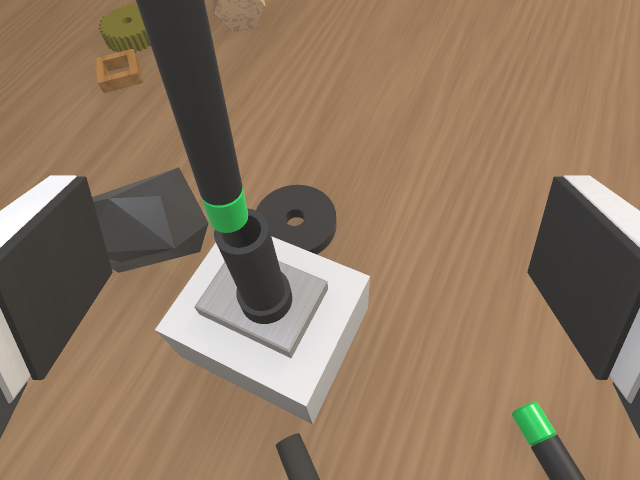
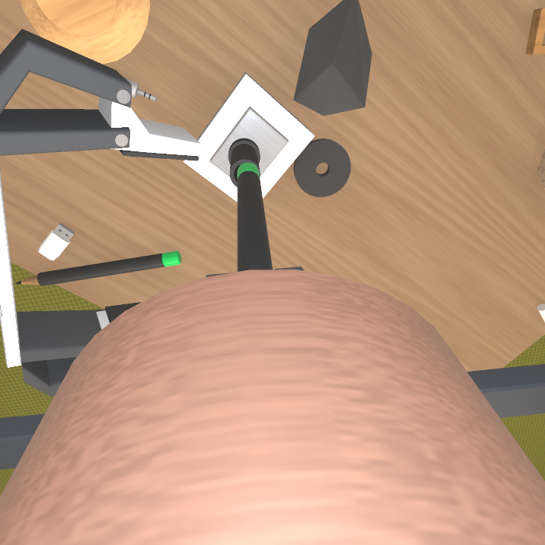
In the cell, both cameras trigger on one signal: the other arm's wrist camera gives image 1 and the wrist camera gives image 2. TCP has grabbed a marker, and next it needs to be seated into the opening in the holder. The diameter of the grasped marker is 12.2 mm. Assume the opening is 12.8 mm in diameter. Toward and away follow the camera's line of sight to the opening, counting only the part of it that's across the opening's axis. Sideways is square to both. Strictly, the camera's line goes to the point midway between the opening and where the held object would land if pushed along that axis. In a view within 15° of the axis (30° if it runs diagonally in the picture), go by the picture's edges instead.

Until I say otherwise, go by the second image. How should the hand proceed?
Swing the marker's back end 4° toward the top of the picture, pivoting on its leading end. Move the marker 1.7 mm to the left and 2.5 mm toward the bottom of the picture. Then guide it straight in.
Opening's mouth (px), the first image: [241, 230]
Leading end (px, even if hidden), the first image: [229, 218]
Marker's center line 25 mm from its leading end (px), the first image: [214, 164]
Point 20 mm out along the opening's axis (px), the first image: [227, 192]
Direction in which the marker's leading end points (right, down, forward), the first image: [-0.01, 0.54, 0.84]
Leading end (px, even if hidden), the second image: [248, 172]
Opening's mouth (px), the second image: [245, 174]
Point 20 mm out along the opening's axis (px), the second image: [245, 184]
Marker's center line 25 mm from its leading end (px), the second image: [249, 188]
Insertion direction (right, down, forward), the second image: [-0.07, -0.48, 0.87]
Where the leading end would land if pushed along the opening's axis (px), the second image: [247, 170]
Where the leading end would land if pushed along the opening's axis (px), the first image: [232, 228]
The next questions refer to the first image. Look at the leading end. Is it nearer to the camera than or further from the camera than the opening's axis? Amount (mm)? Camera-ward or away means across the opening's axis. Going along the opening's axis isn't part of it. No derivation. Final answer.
Further, 2.1 mm
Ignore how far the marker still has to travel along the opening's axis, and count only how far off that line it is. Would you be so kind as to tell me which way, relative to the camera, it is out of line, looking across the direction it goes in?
Away from the camera
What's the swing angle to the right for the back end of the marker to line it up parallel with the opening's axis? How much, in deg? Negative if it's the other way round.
-4
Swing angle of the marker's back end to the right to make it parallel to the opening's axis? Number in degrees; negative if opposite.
-4
